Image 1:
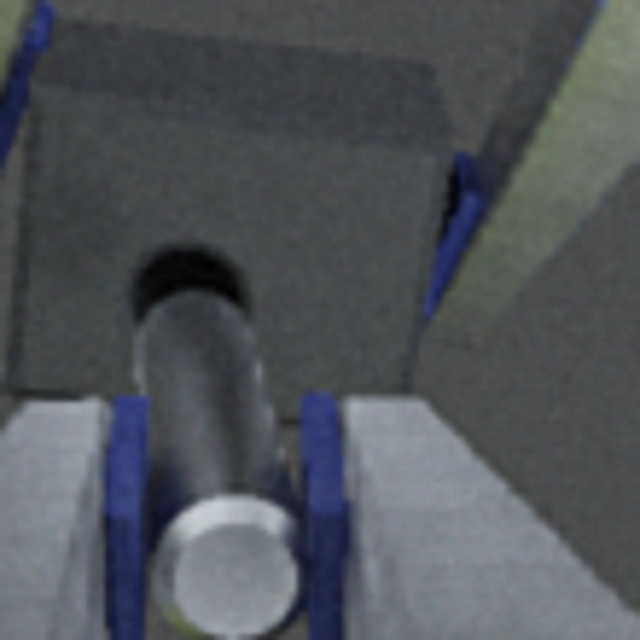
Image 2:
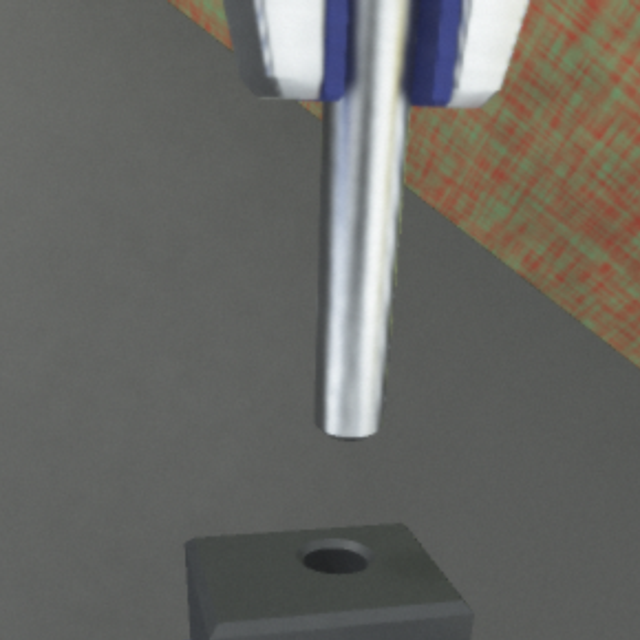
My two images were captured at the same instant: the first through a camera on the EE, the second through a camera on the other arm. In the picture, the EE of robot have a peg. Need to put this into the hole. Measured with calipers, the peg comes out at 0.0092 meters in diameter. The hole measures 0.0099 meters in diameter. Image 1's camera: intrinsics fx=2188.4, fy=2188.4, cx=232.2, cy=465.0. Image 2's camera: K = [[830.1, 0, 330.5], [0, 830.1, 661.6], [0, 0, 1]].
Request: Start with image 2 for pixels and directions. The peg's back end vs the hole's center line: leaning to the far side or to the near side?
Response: near side
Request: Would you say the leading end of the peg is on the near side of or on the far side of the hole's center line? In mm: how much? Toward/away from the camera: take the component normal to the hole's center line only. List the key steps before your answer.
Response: Image 2: tip at (348, 428), hole at (335, 555)
Image 1: tip at (194, 345), hole at (185, 305)
Let g be the gap along the axis, d the offset away from image 2's camera, and s the offset to the right in image 2
s ≈ 0.9 mm
In image 2 it looks 16.8 mm out along the axis: 0.9 g + 0.44 d = 16.8
In image 1 it looks 3.1 mm out along the axis: 0.35 g + 0.88 d - 0.33 s = 3.1
Solving: g = 20.8 mm, d = -4.4 mm
Final answer: near side, 4.4 mm
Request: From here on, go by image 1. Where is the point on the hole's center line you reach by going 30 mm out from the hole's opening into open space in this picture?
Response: (179, 444)
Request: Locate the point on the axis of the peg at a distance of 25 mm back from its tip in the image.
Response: (209, 435)
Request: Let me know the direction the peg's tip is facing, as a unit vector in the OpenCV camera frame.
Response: [-0.06, -0.30, 0.95]
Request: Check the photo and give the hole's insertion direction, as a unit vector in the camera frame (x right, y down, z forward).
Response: [-0.01, -0.42, 0.91]
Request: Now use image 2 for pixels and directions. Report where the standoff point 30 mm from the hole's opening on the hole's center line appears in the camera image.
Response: (345, 350)
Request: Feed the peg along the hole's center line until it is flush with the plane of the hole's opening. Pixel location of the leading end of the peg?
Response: (340, 570)
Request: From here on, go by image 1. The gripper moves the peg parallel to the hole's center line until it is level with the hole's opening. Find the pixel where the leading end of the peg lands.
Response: (196, 256)
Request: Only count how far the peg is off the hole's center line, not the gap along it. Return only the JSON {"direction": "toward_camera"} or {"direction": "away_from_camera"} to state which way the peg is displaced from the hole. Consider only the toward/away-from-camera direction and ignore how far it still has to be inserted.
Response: {"direction": "toward_camera"}
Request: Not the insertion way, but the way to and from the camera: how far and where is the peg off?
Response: 4.6 mm too close to the camera
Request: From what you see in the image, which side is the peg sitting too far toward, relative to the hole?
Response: The right
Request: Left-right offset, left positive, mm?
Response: -0.8 mm
